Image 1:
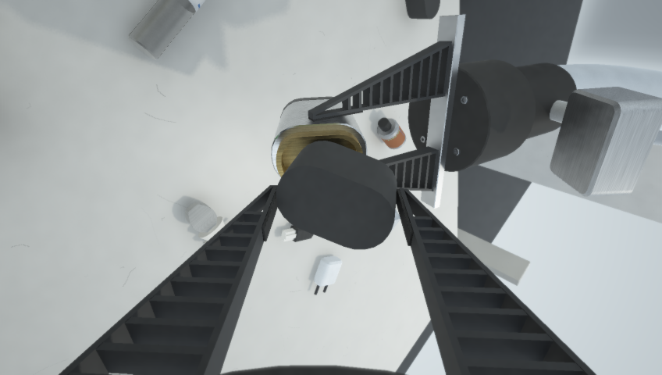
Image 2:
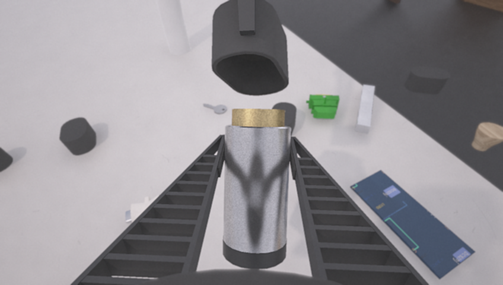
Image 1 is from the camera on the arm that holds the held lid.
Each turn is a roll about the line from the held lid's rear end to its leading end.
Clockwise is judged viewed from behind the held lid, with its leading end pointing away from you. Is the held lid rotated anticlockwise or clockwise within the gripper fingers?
clockwise

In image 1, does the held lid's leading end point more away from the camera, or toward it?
away

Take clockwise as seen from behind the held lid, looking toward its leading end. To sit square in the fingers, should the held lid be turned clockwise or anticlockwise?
anticlockwise

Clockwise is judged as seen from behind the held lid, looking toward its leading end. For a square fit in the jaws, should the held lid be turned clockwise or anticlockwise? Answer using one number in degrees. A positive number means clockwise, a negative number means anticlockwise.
-17

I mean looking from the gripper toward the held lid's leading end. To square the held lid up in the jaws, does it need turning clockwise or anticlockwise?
anticlockwise
